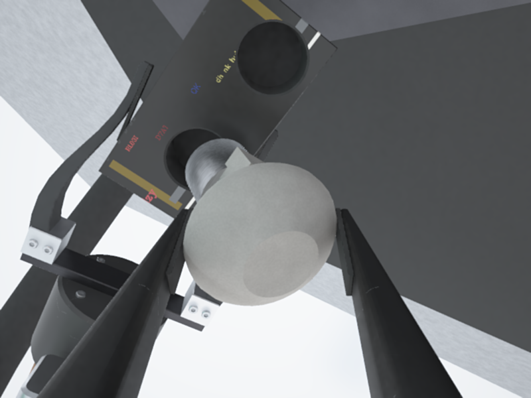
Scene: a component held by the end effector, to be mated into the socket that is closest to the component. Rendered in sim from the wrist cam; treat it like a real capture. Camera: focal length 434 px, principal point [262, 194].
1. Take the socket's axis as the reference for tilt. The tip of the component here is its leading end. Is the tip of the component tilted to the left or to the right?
The tip is tilted to the left.
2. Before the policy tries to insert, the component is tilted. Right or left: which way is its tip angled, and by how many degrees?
Left, 22 degrees
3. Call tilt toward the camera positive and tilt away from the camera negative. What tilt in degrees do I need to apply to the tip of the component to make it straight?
-2°
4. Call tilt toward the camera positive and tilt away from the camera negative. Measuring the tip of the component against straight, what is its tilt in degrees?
+2°
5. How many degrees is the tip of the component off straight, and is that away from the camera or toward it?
2°, toward the camera
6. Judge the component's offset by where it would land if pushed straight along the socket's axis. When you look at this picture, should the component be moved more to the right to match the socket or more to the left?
left
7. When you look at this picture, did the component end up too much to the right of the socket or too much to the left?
right
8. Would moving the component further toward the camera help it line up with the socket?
No
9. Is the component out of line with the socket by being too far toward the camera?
Yes
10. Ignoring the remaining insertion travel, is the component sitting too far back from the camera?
No.
